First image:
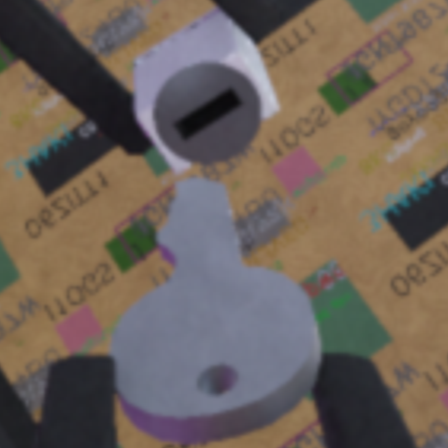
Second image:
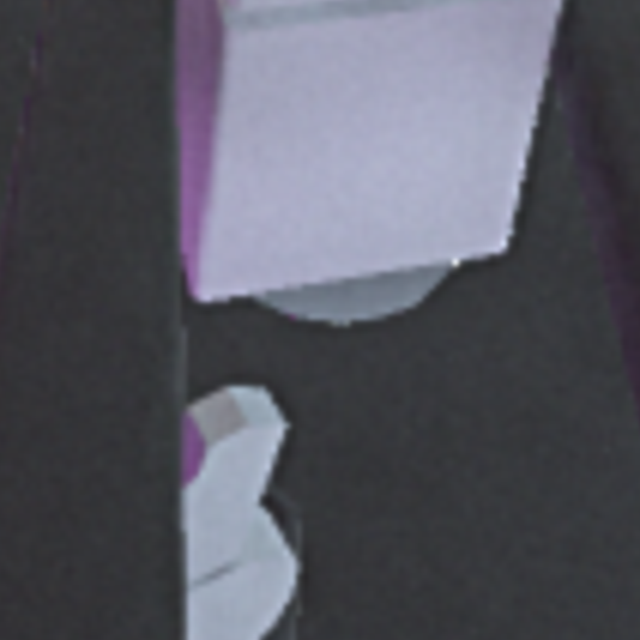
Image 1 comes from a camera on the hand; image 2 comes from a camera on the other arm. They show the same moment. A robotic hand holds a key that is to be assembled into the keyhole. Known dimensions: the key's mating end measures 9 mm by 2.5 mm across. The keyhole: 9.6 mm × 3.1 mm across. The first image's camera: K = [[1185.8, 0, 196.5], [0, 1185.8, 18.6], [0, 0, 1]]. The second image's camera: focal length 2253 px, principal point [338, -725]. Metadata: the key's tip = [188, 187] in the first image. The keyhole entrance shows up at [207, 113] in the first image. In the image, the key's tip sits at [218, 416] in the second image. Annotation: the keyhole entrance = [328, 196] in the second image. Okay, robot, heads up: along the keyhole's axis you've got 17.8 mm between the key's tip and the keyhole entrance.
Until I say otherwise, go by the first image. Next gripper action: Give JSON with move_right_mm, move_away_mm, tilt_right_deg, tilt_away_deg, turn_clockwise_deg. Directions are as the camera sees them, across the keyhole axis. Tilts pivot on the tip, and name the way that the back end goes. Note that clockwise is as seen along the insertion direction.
{"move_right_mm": 4.2, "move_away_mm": -1.7, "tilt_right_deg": 0, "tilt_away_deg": -8, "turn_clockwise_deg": -19}

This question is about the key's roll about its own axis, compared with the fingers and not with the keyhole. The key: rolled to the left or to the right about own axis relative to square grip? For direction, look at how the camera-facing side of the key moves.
Left
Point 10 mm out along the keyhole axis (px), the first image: [214, 143]
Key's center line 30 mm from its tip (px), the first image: [215, 354]
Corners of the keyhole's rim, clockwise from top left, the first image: [172, 123], [231, 86], [243, 104], [184, 141]
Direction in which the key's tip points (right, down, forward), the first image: [-0.10, -0.42, 0.90]
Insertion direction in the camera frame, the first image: [-0.07, -0.30, 0.95]
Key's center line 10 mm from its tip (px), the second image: [191, 501]
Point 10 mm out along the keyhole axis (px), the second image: [309, 315]
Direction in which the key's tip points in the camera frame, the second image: [0.19, -0.80, -0.57]
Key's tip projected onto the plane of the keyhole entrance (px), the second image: [247, 209]
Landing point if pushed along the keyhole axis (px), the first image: [179, 131]
